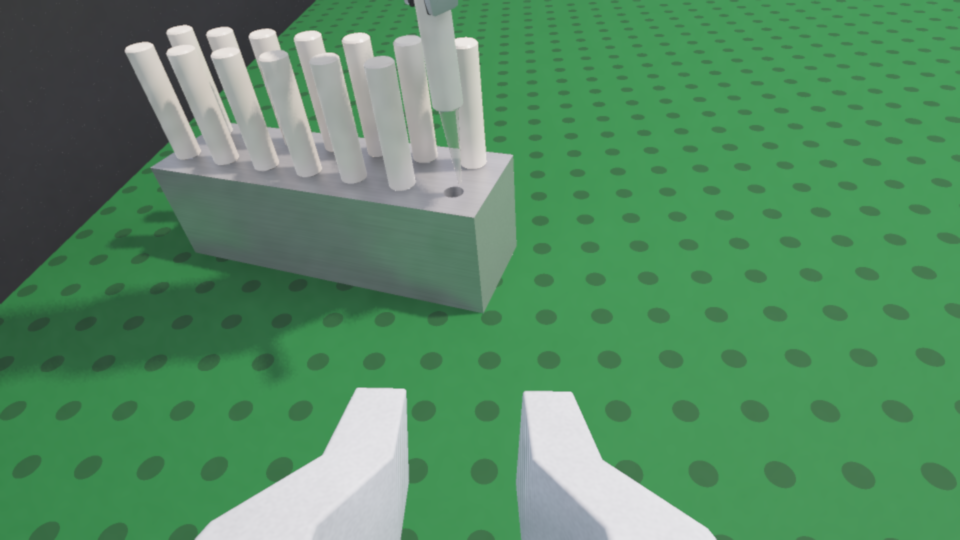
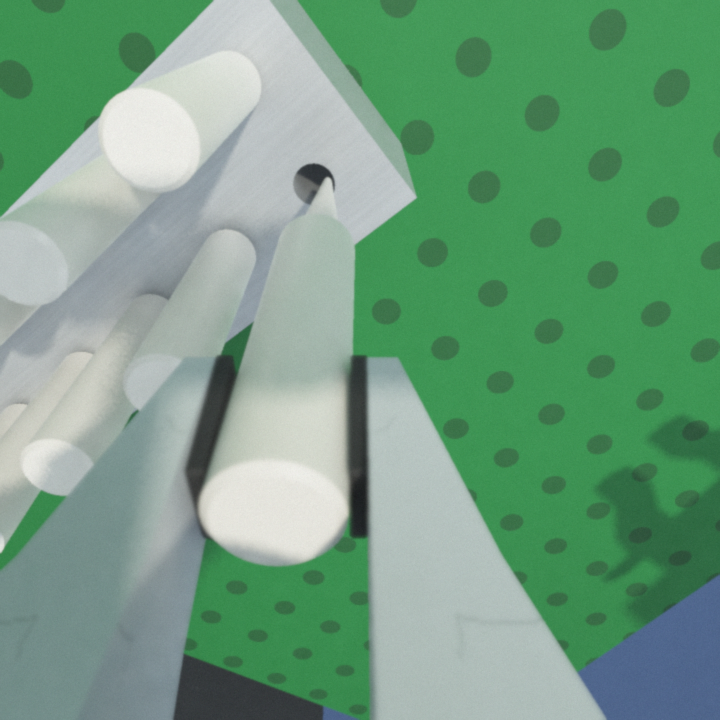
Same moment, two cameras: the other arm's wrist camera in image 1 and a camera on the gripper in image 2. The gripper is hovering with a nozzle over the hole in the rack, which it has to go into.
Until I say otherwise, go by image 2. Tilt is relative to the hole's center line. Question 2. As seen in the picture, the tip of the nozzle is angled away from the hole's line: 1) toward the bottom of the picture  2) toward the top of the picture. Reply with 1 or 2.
2
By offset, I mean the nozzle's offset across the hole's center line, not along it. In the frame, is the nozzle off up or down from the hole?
up
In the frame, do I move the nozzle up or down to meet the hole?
down
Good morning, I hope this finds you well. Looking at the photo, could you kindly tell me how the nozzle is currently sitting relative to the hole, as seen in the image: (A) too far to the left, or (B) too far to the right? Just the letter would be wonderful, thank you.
B
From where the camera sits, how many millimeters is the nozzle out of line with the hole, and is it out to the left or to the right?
3.8 mm, to the right
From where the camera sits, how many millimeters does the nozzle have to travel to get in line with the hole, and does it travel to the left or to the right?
3.8 mm, to the left
